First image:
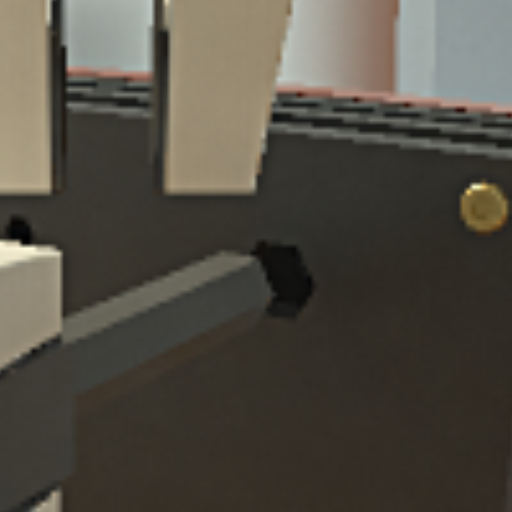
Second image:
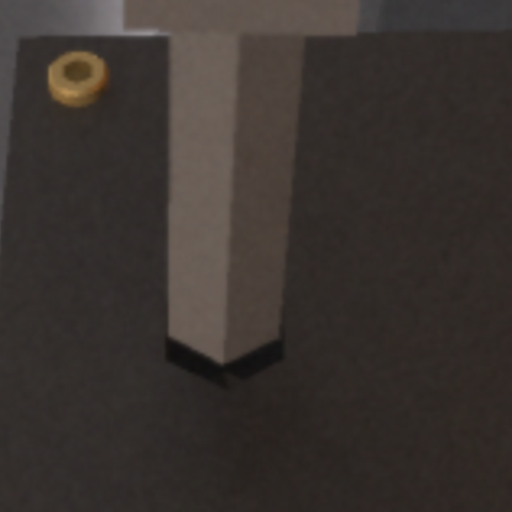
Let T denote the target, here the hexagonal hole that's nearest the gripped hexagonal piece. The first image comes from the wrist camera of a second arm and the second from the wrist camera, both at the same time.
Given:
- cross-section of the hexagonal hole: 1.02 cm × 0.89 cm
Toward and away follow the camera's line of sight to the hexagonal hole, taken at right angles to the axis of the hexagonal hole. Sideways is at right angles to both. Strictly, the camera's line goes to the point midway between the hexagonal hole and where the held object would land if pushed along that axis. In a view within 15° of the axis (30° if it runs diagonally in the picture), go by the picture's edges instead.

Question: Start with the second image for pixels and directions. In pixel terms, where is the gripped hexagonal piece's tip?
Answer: (223, 308)

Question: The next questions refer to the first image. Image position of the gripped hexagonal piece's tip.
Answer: (239, 288)

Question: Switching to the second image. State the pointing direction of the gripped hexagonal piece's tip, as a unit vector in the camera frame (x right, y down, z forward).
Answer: [-0.03, 0.70, 0.71]

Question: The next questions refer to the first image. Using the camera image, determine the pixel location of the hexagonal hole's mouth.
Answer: (276, 280)

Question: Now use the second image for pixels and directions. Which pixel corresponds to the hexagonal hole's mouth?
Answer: (225, 329)

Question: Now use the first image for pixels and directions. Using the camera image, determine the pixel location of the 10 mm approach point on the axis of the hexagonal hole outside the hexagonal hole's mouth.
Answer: (233, 301)

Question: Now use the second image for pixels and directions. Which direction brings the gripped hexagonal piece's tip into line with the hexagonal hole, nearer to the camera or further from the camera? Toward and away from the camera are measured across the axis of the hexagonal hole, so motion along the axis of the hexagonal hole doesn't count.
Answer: further

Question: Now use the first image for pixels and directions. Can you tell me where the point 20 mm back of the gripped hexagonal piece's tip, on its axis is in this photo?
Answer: (134, 338)

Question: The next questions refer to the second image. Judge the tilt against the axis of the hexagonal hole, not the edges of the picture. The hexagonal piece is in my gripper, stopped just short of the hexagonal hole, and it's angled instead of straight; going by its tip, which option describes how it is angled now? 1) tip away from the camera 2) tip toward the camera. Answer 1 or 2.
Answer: 1

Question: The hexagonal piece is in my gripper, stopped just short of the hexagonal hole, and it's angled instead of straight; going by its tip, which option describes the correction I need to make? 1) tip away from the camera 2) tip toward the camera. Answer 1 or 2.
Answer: 2

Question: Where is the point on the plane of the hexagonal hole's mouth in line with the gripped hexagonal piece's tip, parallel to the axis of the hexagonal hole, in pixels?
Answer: (224, 350)

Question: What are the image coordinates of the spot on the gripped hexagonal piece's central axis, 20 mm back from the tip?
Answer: (231, 137)

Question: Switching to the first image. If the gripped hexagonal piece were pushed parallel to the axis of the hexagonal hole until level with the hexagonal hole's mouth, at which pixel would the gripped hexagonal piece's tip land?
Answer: (263, 277)

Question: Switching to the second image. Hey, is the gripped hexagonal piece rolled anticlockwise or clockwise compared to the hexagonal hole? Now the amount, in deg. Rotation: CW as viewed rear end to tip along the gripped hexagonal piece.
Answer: 1° clockwise

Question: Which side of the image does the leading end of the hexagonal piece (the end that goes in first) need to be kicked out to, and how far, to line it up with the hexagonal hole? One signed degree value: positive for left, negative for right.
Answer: -2°

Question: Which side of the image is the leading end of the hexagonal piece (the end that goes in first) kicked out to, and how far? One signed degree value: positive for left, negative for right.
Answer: 2°

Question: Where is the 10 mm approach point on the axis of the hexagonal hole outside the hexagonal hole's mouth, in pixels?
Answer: (224, 250)

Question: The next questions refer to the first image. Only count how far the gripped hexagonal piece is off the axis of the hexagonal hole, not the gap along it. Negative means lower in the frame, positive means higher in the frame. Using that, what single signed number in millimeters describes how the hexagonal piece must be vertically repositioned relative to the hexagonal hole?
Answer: -1.0 mm

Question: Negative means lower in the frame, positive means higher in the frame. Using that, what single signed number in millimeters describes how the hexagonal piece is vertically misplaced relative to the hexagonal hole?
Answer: +1.0 mm

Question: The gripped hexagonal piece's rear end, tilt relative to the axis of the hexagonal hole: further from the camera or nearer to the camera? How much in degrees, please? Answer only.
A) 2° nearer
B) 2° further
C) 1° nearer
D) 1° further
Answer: B

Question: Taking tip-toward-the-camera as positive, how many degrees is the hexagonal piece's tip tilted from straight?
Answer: 2 degrees
